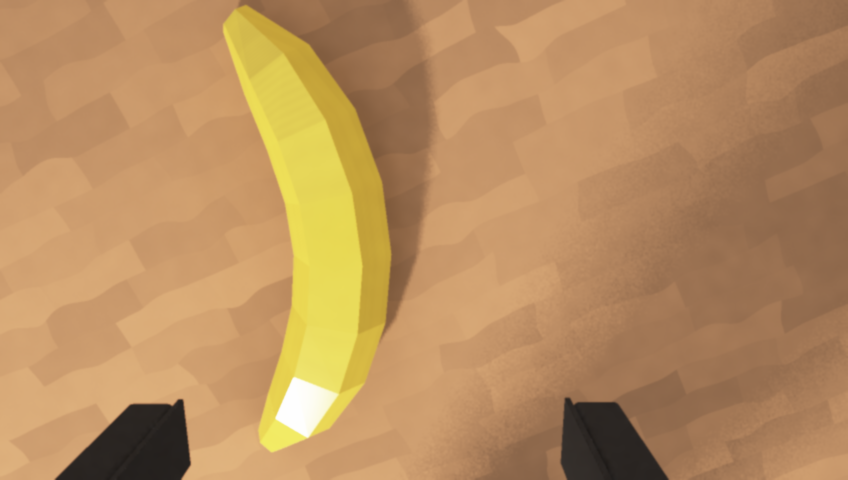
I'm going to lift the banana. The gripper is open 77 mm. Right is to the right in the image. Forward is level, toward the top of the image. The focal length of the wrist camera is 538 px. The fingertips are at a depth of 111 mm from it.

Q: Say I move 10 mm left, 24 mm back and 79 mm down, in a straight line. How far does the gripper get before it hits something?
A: All the way

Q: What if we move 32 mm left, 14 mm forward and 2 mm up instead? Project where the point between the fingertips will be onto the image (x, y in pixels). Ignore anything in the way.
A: (209, 374)

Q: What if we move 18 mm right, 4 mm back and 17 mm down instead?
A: (457, 405)
